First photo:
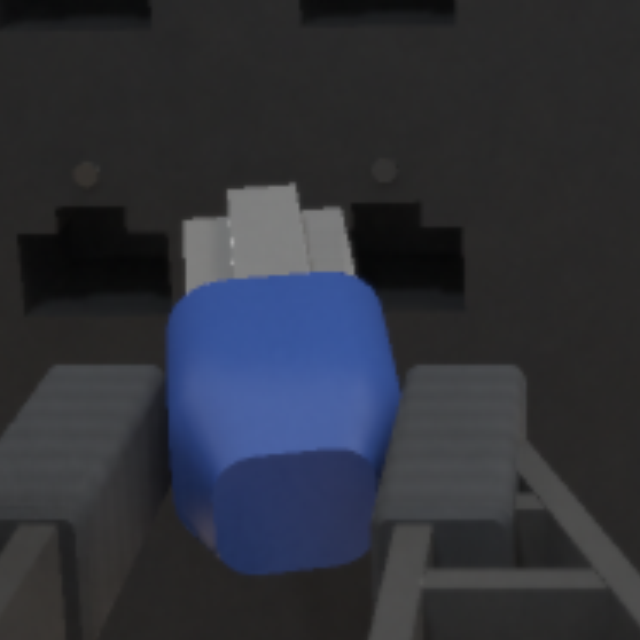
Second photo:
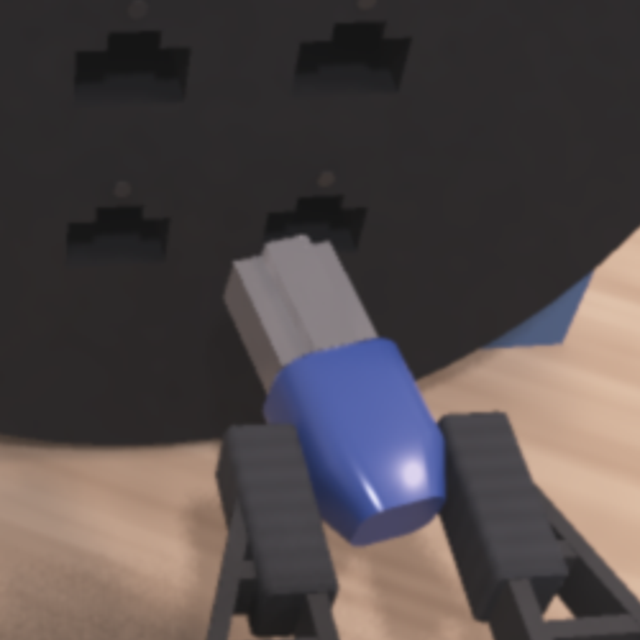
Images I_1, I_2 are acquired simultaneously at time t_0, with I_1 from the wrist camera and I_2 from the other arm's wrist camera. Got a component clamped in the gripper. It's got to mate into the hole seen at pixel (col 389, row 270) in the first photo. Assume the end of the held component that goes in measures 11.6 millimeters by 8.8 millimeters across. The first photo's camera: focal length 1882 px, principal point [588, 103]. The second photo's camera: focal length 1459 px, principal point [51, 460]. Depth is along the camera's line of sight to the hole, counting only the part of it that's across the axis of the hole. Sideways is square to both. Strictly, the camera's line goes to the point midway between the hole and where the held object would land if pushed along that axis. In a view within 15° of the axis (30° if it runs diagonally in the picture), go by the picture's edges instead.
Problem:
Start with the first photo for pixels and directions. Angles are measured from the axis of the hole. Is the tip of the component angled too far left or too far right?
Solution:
Too far left
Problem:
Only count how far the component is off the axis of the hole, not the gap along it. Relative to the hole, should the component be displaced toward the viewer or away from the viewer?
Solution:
Away from the viewer
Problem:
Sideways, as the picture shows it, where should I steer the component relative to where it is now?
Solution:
Further right
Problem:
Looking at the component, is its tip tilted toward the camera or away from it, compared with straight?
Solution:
toward
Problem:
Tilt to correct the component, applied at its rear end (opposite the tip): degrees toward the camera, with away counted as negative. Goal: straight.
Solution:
3.6°
